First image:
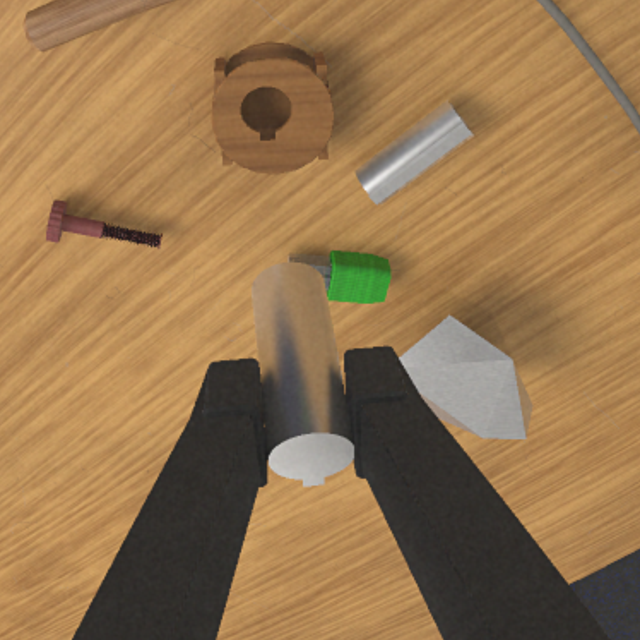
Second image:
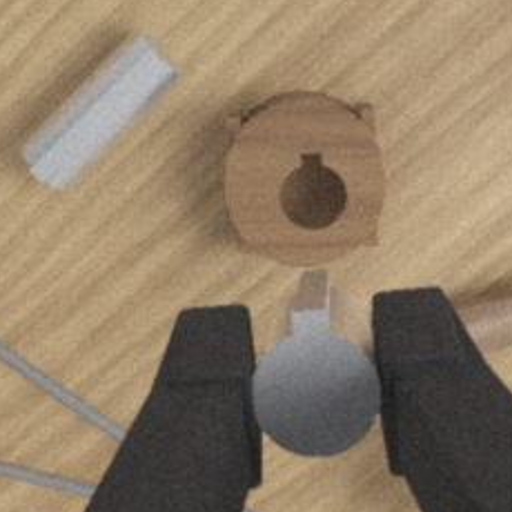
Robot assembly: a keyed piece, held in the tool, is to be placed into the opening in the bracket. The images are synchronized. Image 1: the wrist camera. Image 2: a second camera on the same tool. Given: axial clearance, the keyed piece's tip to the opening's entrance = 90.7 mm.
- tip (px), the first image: (288, 288)
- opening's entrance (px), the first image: (266, 110)
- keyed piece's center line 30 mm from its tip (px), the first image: (306, 415)
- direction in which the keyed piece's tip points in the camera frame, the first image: [-0.09, -0.79, 0.61]
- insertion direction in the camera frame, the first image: [-0.04, -0.68, 0.73]
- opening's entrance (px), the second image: (313, 197)
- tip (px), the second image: (321, 334)
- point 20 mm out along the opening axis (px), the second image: (316, 218)
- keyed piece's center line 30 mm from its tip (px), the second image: (317, 379)
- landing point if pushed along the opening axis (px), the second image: (304, 197)
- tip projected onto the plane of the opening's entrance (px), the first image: (273, 110)

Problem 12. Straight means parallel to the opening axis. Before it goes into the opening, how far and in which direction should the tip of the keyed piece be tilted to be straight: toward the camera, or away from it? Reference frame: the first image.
10° away from the camera

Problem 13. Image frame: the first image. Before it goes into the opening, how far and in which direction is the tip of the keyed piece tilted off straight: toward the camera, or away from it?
10° toward the camera

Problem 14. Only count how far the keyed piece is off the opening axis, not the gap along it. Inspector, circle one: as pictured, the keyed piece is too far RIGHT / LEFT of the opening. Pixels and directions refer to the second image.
Left

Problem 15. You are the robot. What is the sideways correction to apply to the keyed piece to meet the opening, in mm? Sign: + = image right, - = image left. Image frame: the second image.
+2 mm
